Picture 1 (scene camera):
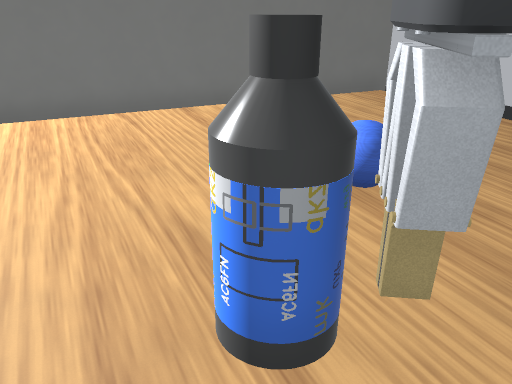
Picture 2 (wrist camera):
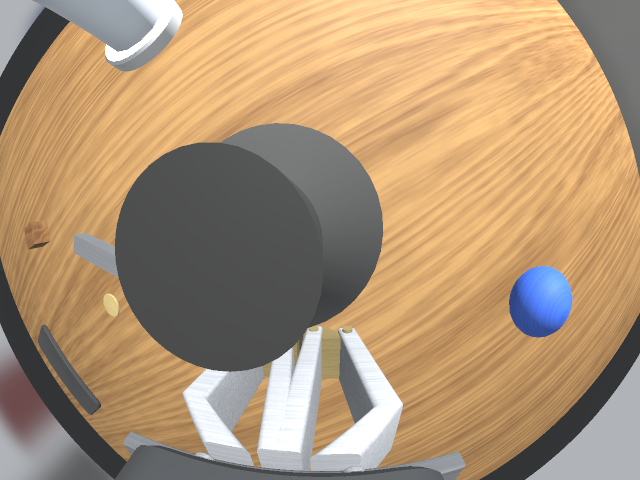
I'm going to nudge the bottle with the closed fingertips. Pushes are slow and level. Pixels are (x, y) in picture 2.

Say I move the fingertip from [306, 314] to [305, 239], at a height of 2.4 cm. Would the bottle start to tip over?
No.
